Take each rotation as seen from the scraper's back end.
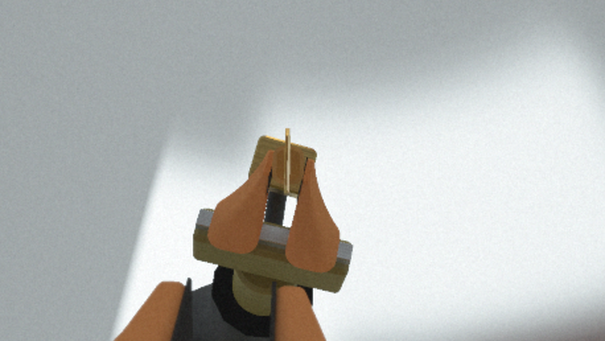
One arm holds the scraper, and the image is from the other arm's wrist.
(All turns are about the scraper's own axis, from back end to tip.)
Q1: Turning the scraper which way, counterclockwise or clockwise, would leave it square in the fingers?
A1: counterclockwise

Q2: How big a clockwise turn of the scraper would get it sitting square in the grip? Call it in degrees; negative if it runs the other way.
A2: -12
